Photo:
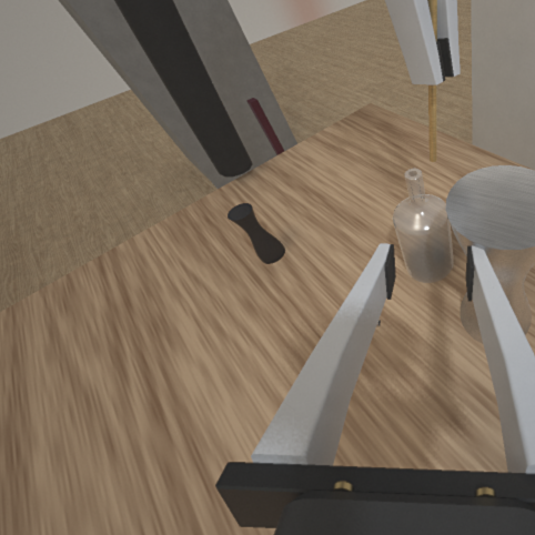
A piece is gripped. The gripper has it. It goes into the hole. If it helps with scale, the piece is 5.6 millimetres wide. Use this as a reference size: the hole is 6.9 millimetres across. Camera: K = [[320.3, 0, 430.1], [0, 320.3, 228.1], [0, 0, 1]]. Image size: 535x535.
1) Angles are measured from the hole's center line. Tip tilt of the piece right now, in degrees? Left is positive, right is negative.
+6°
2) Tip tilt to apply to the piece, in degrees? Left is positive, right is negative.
-6°
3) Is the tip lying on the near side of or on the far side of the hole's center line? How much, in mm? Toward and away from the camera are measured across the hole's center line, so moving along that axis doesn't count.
6.8 mm to the far side
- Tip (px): (433, 159)
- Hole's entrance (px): (413, 173)
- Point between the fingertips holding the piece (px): (436, 78)
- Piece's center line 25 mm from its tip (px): (432, 131)
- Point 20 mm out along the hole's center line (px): (409, 152)
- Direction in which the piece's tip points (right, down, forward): [0.01, 0.67, 0.74]
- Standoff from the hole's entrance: 4.8 mm
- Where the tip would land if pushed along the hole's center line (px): (433, 164)
